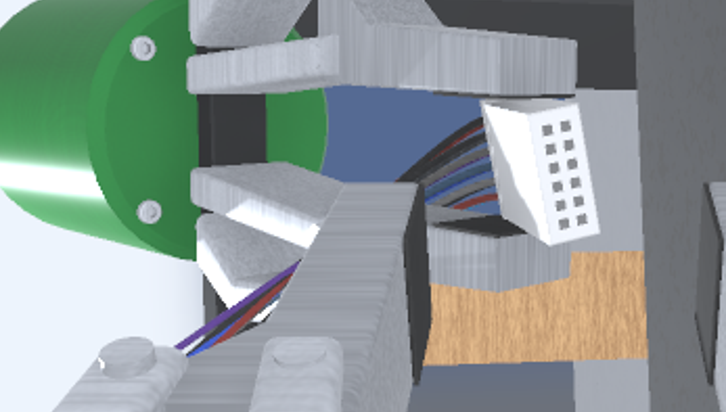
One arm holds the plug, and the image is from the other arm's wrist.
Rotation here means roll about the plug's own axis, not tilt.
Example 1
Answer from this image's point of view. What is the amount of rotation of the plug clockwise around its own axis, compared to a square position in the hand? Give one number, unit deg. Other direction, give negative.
-12
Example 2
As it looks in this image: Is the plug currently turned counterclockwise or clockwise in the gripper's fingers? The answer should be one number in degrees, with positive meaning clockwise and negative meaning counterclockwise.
-12
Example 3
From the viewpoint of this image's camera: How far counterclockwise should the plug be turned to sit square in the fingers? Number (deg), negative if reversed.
-12
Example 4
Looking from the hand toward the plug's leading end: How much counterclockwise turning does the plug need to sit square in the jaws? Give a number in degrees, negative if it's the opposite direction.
12
